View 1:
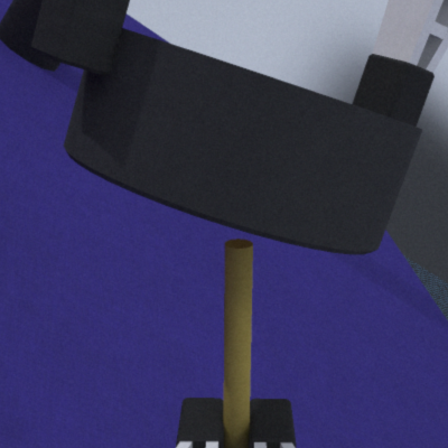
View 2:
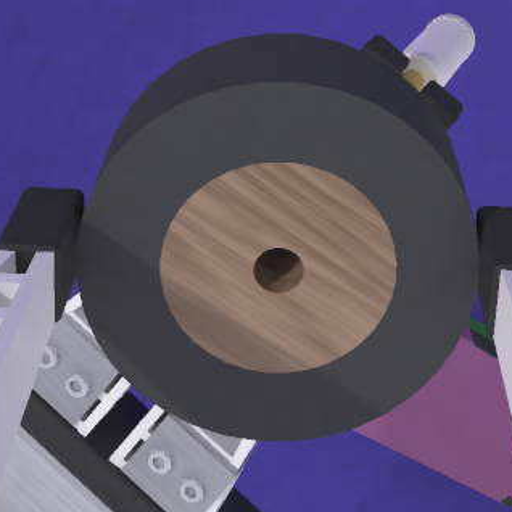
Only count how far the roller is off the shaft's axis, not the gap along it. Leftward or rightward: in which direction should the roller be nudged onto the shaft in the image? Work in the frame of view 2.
Rightward
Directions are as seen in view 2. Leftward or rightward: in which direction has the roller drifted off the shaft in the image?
Leftward
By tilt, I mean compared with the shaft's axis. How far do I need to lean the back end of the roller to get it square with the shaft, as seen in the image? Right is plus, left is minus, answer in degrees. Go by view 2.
-18.9°
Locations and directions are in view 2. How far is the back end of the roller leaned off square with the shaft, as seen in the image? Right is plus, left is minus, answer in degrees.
18.9°
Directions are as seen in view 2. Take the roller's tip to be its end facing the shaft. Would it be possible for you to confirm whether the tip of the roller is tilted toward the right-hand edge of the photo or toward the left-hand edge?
It is tilted toward the left-hand edge.
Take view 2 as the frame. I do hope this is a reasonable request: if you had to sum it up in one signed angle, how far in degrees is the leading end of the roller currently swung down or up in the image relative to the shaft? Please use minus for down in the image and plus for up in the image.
+3.5°
